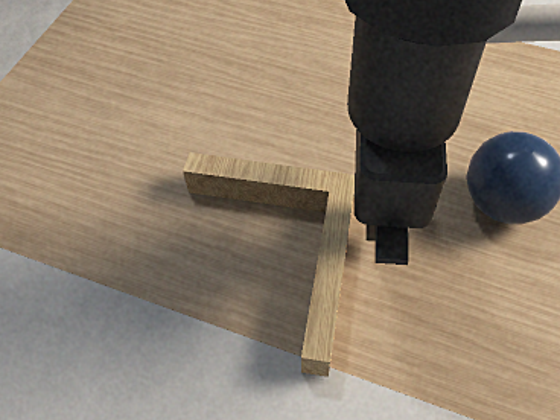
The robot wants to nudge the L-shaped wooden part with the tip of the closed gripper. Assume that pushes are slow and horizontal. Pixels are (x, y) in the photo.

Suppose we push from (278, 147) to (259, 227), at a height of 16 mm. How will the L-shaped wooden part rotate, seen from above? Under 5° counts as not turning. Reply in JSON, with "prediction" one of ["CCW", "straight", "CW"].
{"prediction": "CCW"}

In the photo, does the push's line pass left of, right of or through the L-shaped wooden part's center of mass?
Left of it

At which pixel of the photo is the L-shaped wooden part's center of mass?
(297, 228)

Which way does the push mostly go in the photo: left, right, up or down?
down
